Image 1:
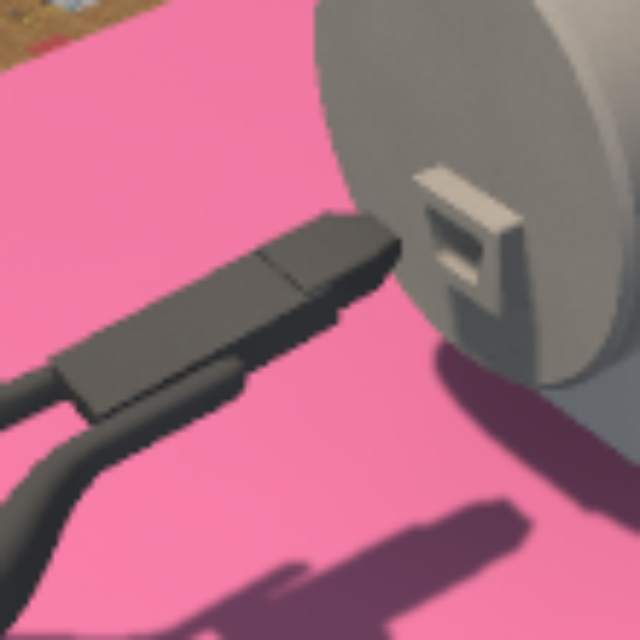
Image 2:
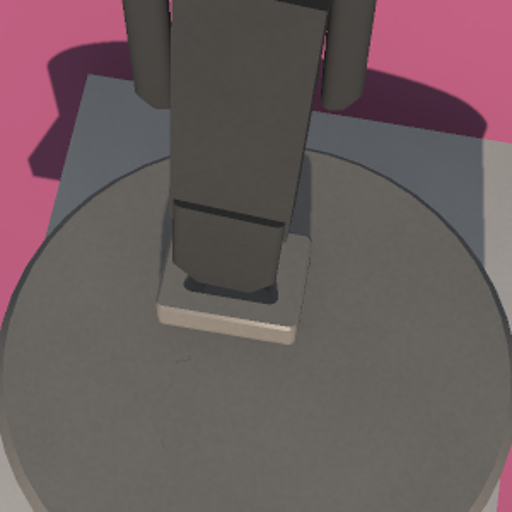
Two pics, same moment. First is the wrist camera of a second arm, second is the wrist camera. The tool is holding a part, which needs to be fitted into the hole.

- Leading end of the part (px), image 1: (386, 237)
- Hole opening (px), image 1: (454, 247)
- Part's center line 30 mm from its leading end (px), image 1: (158, 361)
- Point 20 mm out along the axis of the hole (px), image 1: (317, 308)
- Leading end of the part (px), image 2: (227, 272)
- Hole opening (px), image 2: (234, 270)
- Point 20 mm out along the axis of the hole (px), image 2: (236, 177)
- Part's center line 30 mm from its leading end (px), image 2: (247, 64)
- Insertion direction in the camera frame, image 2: [-0.03, 0.29, 0.96]
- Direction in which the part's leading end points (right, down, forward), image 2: [-0.09, 0.41, 0.91]
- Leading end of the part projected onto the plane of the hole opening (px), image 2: (227, 311)
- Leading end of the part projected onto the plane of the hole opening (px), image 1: (452, 209)
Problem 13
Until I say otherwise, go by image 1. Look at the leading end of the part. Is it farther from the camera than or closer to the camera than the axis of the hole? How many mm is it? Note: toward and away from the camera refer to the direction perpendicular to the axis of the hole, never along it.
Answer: Closer, 3.5 mm
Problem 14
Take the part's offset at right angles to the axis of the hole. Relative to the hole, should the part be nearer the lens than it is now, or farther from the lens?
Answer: Farther
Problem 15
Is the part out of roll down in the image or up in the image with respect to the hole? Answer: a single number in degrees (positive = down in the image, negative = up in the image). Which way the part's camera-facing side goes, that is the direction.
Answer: +2
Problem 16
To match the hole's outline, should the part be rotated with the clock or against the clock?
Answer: against
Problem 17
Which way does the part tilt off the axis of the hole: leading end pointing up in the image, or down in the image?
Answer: Up
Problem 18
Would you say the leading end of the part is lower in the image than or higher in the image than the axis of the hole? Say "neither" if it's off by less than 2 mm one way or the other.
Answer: Higher
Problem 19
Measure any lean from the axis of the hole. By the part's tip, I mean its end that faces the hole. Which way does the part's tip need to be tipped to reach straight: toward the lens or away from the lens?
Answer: Away from the lens, by 7°.
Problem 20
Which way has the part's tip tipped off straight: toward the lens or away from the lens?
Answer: Toward the lens, by 7°.
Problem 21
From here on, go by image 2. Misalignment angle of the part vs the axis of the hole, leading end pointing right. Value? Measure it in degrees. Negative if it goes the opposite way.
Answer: -3
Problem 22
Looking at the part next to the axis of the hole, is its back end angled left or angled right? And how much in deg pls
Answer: Right, 3°
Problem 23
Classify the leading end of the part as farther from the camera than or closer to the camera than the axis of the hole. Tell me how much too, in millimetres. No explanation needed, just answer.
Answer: Closer, 5.7 mm
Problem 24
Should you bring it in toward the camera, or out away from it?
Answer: Out away from it
